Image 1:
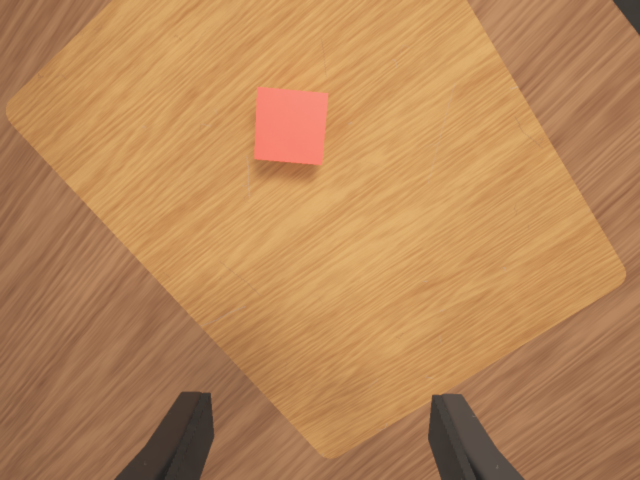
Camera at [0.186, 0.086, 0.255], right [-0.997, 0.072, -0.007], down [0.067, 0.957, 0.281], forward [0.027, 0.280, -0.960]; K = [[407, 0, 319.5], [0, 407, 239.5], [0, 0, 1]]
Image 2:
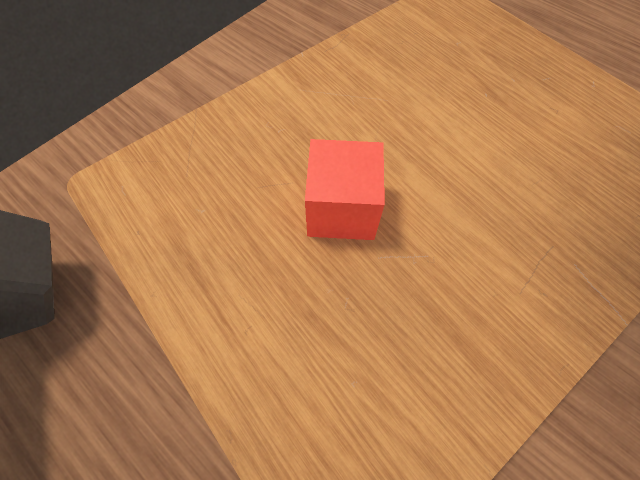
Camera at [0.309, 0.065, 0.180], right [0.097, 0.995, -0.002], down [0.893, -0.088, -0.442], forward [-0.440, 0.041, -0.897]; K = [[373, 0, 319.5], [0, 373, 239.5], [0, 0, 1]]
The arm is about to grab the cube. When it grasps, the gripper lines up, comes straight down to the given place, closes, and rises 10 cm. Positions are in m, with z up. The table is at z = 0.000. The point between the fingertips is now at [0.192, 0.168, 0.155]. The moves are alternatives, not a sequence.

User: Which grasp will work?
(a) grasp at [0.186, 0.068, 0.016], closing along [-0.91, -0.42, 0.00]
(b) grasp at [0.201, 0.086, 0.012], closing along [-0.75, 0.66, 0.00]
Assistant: (b)
